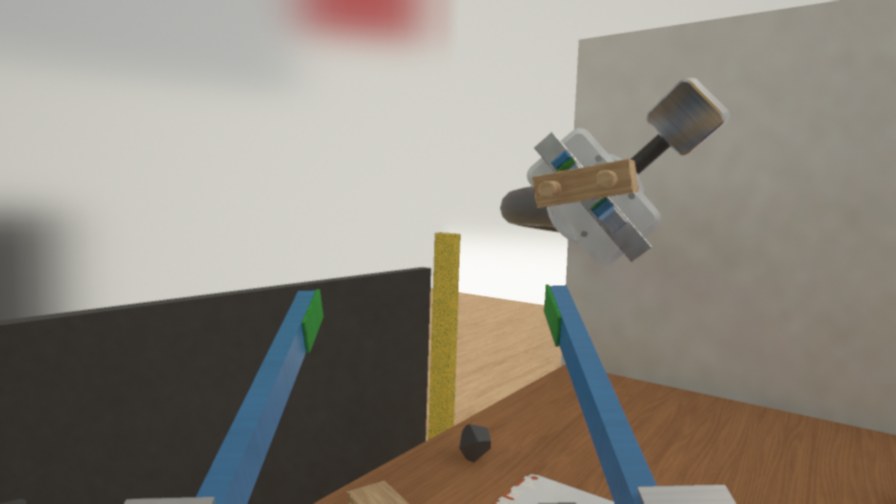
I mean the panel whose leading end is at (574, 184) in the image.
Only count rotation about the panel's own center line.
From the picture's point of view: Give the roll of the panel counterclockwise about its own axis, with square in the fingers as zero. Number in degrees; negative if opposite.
-31
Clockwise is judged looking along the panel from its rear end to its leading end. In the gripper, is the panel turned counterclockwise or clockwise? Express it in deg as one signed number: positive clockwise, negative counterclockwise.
-31
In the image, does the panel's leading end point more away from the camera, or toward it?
Toward
